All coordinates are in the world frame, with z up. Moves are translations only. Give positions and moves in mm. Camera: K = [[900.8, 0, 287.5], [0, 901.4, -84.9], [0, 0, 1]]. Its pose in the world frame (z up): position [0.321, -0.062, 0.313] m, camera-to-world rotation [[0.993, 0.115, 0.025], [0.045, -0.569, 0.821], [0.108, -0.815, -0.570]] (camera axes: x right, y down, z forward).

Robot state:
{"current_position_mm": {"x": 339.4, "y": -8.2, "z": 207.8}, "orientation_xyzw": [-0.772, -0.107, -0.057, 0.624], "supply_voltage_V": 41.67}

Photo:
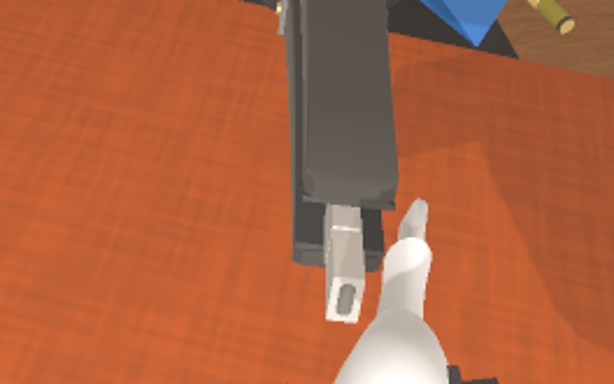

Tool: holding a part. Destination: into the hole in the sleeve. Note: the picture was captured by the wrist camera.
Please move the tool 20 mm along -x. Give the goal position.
{"x": 319.4, "y": -8.2, "z": 207.8}
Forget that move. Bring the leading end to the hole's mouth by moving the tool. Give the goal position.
{"x": 332.8, "y": -6.9, "z": 182.4}
